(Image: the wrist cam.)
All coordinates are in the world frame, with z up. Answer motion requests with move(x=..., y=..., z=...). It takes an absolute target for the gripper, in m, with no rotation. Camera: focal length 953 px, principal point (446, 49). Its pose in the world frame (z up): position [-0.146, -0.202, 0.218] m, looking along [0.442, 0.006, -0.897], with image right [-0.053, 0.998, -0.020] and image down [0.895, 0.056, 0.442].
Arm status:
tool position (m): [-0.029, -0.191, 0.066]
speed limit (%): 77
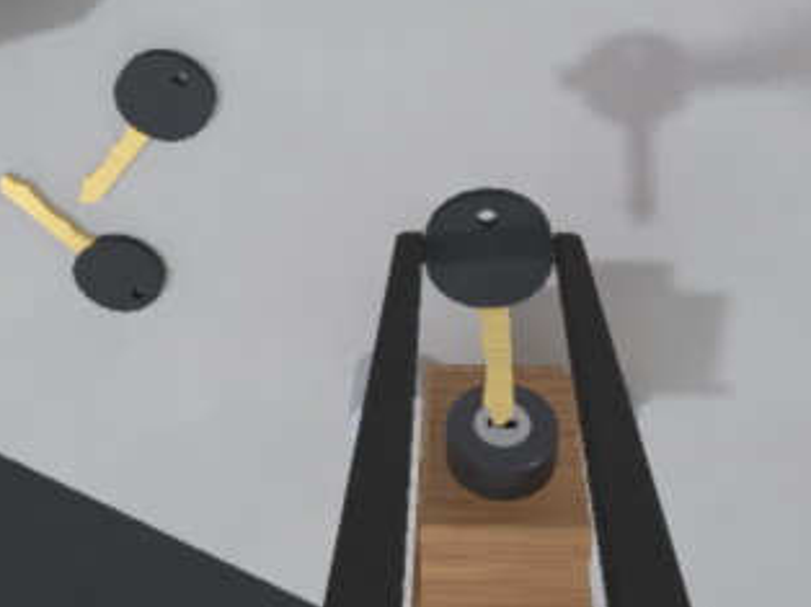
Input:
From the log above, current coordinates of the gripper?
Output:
[-0.029, -0.191, 0.066]
